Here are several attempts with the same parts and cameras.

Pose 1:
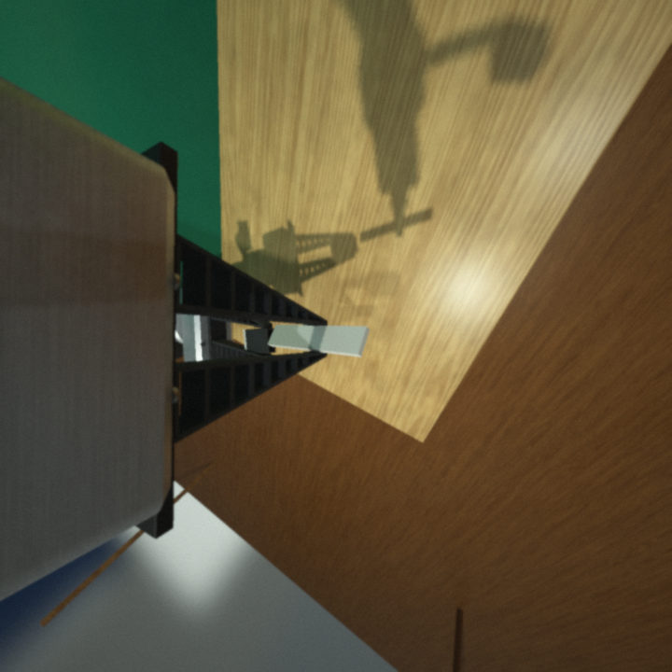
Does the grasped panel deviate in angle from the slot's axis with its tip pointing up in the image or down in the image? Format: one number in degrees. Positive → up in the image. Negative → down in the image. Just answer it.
2.6
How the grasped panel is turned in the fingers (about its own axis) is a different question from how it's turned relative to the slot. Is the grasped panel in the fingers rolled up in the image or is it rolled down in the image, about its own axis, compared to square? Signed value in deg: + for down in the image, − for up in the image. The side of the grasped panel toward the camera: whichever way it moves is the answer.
-24.7
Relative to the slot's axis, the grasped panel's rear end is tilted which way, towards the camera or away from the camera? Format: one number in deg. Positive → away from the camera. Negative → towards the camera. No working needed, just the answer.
1.5
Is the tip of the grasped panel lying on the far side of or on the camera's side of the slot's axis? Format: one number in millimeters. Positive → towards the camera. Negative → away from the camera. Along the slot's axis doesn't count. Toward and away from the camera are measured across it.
2.2
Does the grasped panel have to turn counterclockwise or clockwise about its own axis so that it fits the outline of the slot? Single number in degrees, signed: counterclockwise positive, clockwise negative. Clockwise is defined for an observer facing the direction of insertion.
30.3
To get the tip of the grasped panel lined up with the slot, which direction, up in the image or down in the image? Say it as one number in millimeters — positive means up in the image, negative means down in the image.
-4.5

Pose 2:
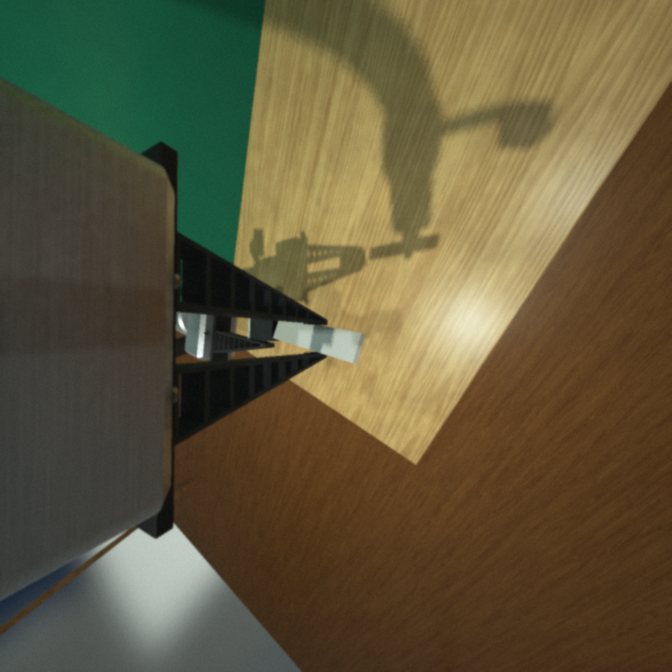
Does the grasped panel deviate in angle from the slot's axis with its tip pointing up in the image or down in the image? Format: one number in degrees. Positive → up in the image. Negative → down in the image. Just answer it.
8.5
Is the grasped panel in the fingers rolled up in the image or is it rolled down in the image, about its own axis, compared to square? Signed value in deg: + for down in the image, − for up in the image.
-15.4
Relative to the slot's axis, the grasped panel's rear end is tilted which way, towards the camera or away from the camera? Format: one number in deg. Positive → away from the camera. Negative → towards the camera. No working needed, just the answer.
-3.9
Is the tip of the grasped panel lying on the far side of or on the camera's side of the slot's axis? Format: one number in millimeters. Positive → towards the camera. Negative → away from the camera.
2.4
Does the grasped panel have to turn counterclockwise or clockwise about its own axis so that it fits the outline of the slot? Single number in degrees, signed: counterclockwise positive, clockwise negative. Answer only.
13.1
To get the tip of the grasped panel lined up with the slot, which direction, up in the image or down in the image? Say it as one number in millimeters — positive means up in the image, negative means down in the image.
-0.1

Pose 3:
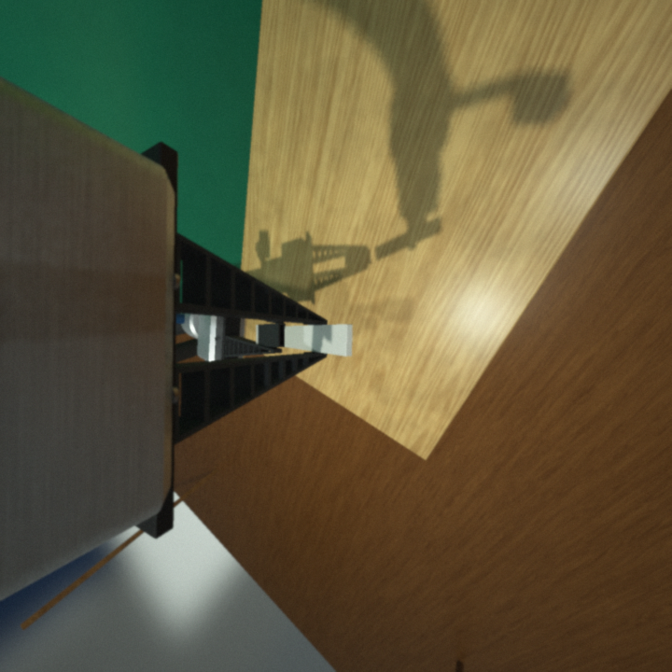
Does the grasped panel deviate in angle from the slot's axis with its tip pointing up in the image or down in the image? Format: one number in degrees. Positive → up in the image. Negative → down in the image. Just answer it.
1.3
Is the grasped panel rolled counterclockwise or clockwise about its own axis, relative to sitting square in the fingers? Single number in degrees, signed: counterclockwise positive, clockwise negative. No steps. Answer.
-0.1
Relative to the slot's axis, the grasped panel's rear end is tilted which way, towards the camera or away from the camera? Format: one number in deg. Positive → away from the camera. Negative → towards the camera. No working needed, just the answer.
-11.0
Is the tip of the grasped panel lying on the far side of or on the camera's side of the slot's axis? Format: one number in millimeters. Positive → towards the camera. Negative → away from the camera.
1.0
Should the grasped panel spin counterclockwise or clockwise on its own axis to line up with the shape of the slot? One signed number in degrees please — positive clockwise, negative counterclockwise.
0.0
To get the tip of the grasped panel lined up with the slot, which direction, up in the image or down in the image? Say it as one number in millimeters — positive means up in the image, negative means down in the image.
1.4

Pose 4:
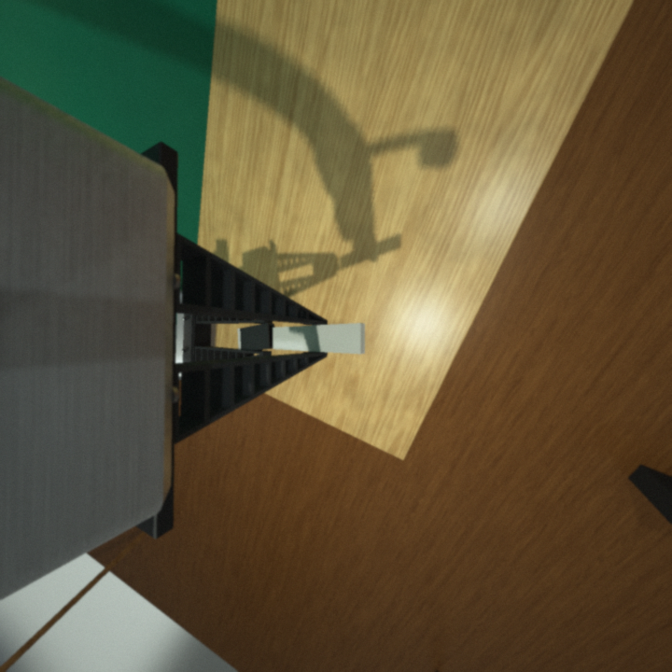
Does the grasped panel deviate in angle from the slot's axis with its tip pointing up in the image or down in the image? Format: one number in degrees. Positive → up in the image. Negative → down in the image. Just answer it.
4.4
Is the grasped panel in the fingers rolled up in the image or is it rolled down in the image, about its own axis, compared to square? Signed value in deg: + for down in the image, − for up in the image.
0.0
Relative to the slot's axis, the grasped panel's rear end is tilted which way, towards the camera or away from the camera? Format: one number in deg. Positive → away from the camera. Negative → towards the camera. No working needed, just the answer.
-9.9
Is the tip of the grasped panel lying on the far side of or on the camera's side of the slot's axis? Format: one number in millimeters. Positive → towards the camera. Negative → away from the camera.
0.3
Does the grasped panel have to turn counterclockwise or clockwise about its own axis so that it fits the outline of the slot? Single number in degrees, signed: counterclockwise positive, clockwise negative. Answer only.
0.0
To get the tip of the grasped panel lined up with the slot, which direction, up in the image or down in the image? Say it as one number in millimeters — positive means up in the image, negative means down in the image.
2.6

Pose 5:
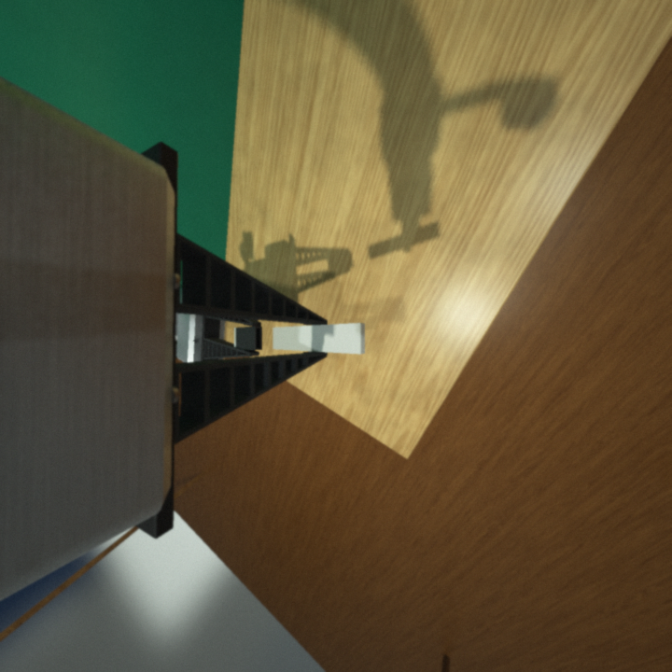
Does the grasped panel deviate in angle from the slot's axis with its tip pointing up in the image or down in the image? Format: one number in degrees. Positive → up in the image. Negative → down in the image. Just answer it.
0.0
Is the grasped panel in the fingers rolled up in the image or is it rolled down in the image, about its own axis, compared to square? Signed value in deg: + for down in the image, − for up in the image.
0.0
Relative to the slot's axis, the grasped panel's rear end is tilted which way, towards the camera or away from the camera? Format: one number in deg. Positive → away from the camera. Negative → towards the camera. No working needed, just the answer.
0.0
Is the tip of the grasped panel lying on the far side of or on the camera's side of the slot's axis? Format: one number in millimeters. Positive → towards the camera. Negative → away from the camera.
0.0
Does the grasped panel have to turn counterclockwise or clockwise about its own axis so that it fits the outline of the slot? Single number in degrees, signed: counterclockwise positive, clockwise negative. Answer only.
0.0
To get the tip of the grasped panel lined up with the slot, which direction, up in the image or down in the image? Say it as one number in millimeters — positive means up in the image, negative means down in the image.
0.0
